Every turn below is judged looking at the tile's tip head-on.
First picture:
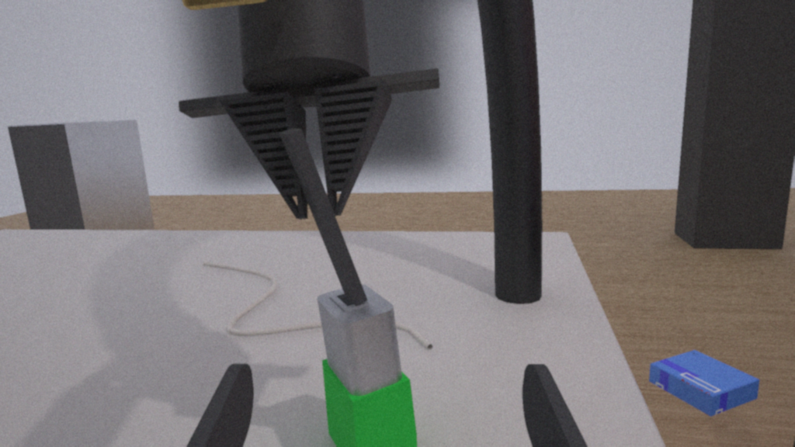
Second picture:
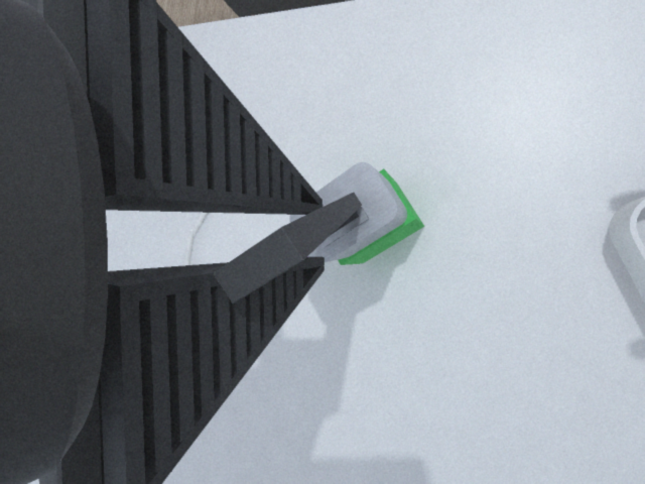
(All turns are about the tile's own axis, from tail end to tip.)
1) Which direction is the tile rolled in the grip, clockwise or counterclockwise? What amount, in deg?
clockwise, 30°
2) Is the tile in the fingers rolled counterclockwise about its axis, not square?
no
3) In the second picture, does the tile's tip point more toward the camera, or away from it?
away
